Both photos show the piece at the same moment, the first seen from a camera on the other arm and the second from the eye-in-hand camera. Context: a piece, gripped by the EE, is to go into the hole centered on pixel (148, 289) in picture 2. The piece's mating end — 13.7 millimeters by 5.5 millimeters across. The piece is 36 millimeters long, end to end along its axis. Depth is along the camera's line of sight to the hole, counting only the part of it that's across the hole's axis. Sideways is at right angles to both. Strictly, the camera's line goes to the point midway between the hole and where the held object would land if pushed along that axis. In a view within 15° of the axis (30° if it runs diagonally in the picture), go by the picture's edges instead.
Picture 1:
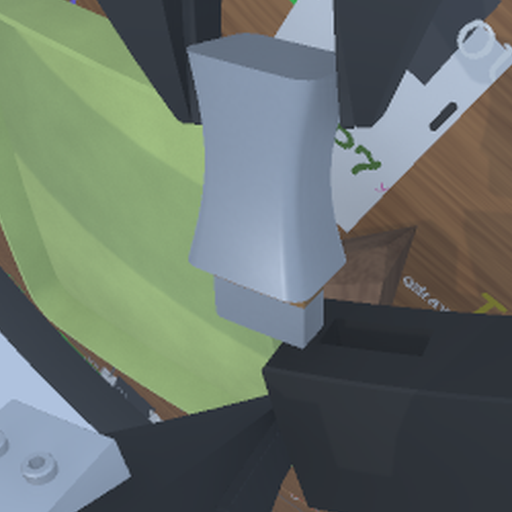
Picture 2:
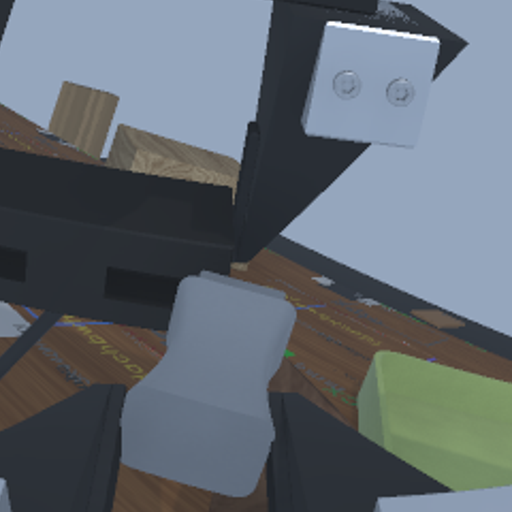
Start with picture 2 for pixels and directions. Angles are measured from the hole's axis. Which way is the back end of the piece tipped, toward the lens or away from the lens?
Away from the lens
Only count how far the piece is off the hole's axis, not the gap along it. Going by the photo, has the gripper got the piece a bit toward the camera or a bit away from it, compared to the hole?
A bit toward the camera, 1.0 mm.
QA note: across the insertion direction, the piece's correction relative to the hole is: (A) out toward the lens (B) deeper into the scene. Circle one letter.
B
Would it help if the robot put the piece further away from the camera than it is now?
Yes
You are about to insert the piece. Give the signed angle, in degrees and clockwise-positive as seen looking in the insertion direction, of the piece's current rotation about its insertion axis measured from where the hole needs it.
+3°
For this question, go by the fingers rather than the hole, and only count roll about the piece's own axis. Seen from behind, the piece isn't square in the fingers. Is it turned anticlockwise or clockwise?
clockwise
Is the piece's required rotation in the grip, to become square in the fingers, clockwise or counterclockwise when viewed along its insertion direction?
Counterclockwise
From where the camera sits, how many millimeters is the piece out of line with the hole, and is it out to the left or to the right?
14.6 mm, to the right
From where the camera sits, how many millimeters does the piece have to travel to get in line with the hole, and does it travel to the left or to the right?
14.6 mm, to the left
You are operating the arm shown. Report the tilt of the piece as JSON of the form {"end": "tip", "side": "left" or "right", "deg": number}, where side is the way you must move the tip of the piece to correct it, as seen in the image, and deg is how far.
{"end": "tip", "side": "left", "deg": 10}
